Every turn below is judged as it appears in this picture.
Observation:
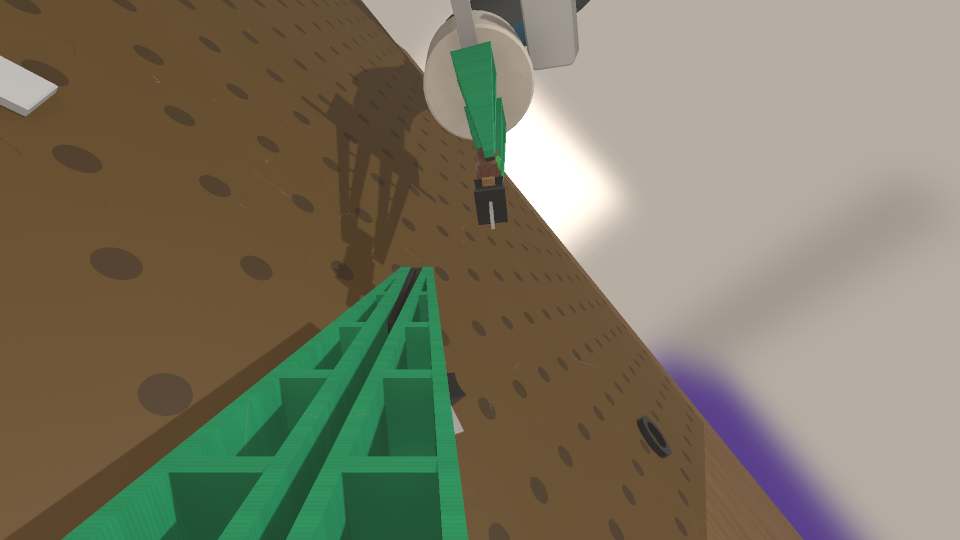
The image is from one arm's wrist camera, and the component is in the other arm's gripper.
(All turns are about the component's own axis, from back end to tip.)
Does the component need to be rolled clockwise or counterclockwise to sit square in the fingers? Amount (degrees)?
Counterclockwise, 6°
